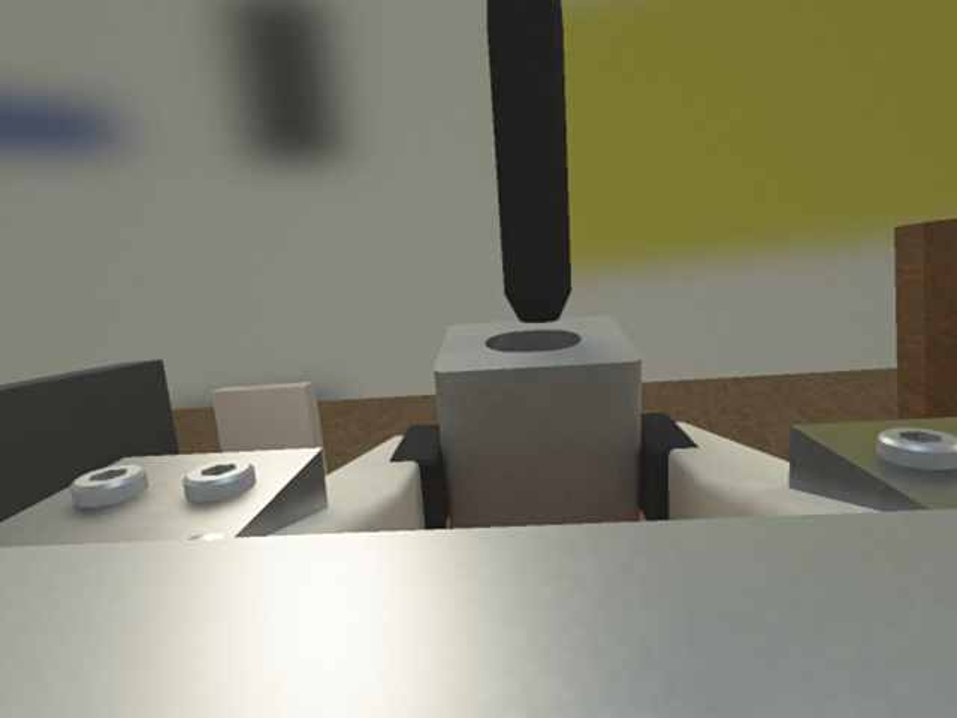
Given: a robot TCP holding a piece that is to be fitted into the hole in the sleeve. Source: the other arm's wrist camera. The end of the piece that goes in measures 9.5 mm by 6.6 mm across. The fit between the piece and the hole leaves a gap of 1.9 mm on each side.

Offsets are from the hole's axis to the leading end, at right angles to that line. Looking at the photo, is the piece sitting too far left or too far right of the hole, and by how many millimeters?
Too far right, 1.0 mm

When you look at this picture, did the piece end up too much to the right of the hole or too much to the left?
right

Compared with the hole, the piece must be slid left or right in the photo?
Left

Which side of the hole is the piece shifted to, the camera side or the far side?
The far side, 3.0 mm.

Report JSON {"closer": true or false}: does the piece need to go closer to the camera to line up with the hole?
{"closer": true}

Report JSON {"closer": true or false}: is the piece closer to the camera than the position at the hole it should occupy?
{"closer": false}
